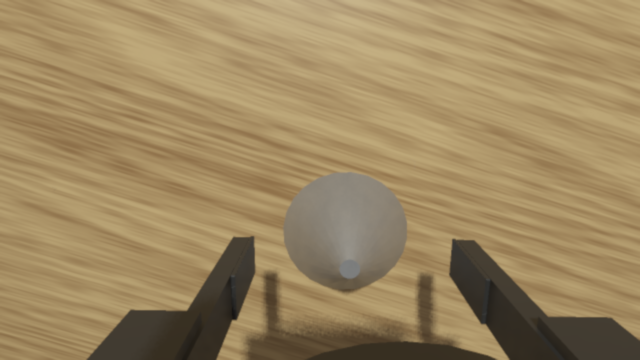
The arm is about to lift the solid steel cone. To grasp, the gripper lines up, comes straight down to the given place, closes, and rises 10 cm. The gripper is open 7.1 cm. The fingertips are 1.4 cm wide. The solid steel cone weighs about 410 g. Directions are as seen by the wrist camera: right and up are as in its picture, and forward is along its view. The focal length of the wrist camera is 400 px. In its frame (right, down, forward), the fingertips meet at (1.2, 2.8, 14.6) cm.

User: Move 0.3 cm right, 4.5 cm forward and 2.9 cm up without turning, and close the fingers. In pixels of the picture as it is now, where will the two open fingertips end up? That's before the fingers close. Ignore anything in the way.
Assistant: (277, 176) and (426, 178)

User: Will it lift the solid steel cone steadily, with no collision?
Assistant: No
